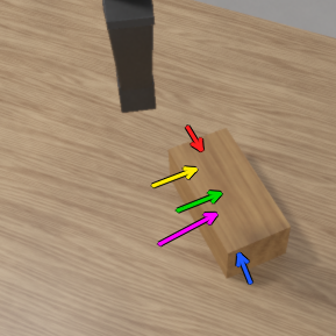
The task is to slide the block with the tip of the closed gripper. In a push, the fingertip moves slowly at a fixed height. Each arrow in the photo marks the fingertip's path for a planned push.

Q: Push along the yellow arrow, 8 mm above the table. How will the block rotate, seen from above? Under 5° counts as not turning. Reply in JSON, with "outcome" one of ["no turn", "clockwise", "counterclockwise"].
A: {"outcome": "clockwise"}

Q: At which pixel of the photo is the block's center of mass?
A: (226, 200)

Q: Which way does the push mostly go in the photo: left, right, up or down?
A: right

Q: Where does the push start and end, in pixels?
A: From (153, 185) to (195, 169)
